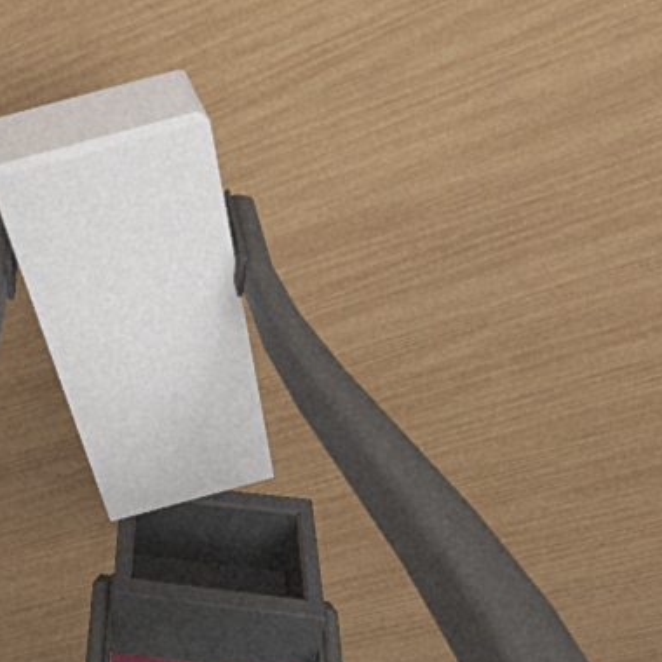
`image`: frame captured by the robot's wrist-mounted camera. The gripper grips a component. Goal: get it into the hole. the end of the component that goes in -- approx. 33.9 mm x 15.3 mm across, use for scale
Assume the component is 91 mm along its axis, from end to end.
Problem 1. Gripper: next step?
Swing the component's tail end 12 degrees right, pivoting on its tip. Turn it 15 degrees clockwise, as seen from its tail end. Shift the component 8.5 mm right and 1.8 mm toward the camera. Then slide it straight in.

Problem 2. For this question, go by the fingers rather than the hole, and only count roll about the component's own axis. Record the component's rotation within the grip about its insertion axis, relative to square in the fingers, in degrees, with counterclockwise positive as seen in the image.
+7°

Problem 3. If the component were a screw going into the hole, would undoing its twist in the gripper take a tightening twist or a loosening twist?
It would take a tightening twist of 7 degrees.
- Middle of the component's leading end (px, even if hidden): (184, 468)
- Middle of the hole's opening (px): (216, 543)
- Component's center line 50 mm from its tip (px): (139, 300)
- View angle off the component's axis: 34 degrees

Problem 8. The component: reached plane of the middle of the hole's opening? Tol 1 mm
No
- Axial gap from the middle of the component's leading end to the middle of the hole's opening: 22.1 mm
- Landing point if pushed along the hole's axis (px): (179, 526)
